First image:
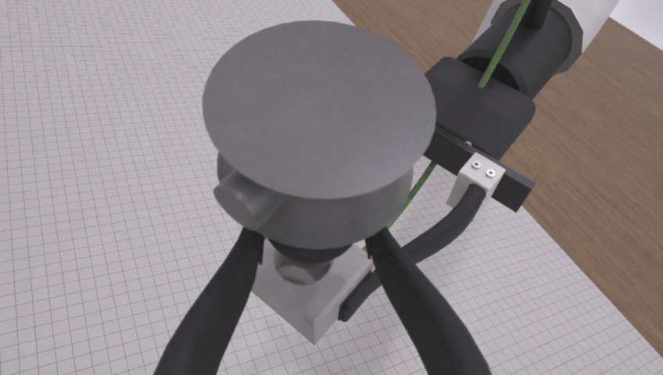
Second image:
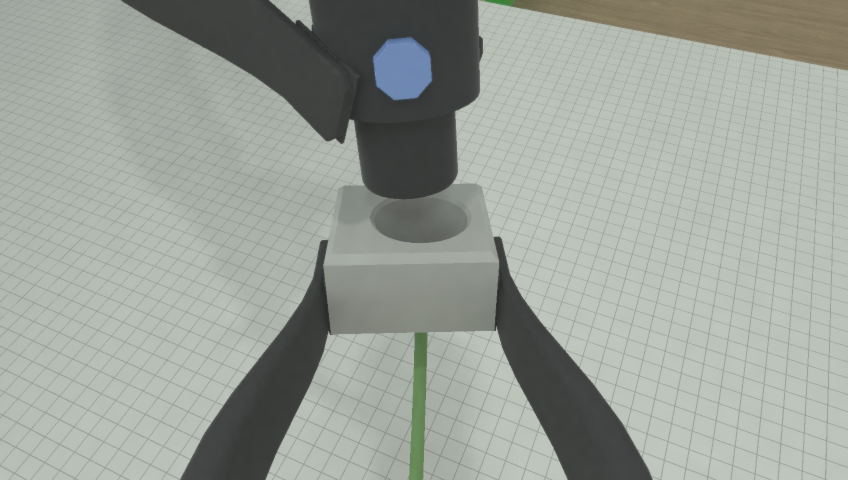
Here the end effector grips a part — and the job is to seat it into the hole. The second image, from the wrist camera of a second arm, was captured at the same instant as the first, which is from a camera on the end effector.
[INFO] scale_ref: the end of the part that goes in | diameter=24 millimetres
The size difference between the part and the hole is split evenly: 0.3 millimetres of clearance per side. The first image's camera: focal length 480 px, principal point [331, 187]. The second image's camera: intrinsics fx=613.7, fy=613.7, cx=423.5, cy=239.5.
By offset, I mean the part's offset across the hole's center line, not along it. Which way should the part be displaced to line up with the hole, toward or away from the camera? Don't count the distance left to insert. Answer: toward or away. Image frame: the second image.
away

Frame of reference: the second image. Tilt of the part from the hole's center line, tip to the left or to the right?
right

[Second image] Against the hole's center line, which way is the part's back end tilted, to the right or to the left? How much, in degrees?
left, 4°

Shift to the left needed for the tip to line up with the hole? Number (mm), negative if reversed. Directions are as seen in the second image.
-2.6

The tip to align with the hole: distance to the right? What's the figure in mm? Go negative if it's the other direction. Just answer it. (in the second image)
2.6

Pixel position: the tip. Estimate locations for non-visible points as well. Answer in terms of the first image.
[310, 242]

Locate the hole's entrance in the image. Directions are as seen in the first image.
[302, 256]

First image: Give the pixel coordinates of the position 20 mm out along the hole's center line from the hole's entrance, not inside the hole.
[301, 232]

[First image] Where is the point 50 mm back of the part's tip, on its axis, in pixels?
[315, 173]

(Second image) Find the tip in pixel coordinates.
[410, 177]

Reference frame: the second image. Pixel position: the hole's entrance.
[420, 215]

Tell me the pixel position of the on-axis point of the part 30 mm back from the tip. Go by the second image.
[399, 57]

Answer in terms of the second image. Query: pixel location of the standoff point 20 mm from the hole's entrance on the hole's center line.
[420, 145]

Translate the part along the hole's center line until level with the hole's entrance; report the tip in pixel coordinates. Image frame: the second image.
[411, 220]

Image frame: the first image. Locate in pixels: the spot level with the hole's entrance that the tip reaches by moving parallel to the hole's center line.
[310, 256]

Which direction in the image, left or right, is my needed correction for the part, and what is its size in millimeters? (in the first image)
Left, 3.3 mm

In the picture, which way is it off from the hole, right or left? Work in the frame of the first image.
right

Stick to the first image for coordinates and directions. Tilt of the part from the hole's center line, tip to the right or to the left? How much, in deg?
left, 2°
